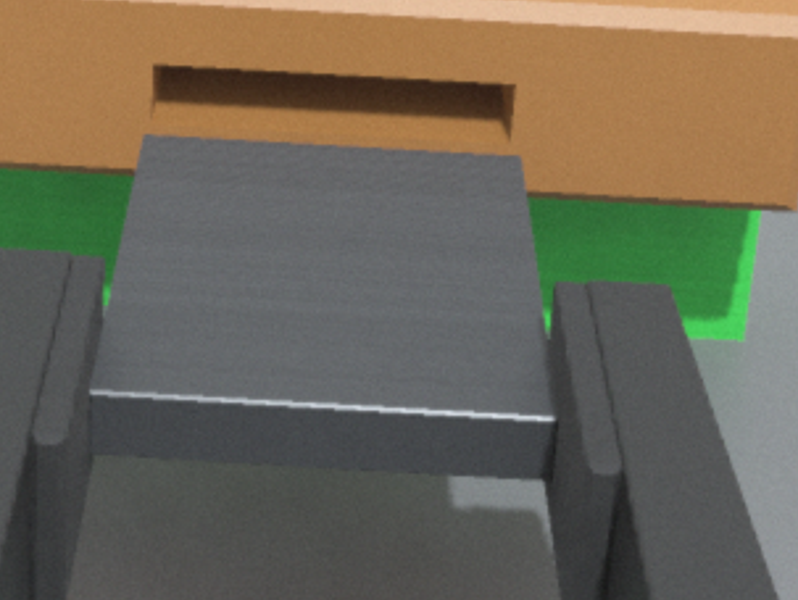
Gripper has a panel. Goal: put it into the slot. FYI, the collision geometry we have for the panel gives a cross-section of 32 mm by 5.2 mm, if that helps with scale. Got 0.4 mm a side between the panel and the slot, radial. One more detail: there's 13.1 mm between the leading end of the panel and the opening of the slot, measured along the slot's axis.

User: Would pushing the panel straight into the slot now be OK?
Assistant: Yes. It's lined up and straight, so push it straight in.
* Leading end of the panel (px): (330, 171)
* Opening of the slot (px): (332, 104)
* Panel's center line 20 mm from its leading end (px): (326, 294)
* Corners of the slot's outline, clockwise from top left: (153, 64), (515, 84), (510, 143), (151, 124)
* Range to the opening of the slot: 19.8 cm
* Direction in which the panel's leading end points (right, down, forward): [0.02, -0.34, 0.94]
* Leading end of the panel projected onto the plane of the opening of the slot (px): (332, 104)
